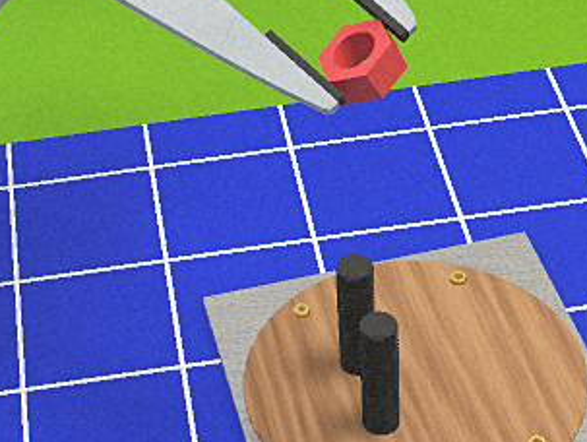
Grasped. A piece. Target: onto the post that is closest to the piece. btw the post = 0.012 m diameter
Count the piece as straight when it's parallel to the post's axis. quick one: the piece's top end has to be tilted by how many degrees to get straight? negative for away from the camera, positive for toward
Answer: -9°
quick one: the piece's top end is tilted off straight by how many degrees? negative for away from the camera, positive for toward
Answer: +9°
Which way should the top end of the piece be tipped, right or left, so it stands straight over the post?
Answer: It should be tipped right.
